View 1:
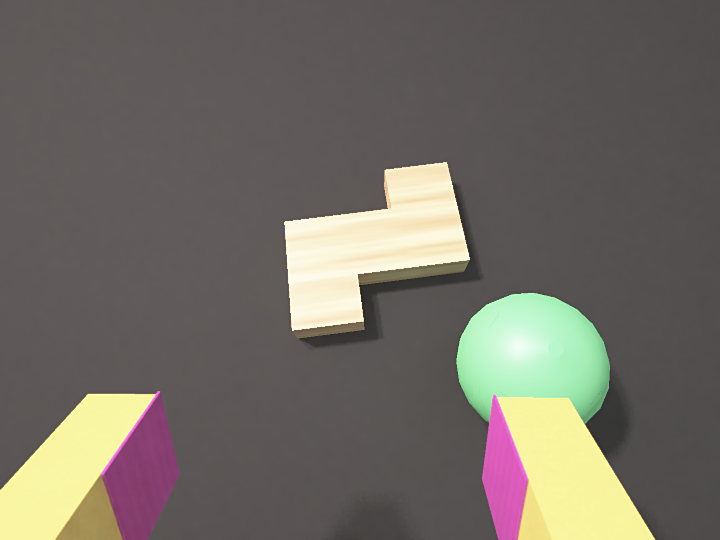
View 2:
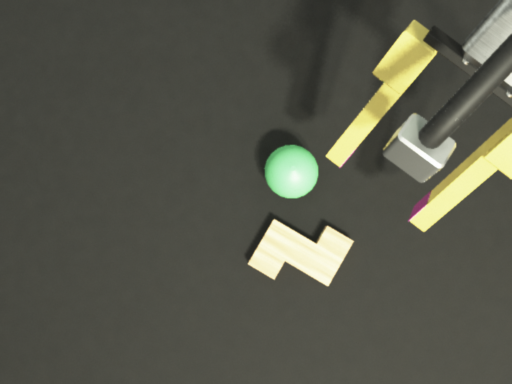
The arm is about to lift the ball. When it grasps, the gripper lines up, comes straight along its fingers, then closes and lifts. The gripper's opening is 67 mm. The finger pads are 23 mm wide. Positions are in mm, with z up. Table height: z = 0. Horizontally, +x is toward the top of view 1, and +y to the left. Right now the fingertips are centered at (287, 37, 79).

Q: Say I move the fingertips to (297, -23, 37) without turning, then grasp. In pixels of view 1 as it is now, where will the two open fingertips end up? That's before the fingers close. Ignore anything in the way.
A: (429, 403) and (652, 405)

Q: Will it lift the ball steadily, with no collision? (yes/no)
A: no

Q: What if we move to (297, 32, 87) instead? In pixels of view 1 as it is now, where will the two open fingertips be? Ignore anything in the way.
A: (187, 378) and (517, 380)

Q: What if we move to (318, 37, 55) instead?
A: (223, 320) and (455, 321)
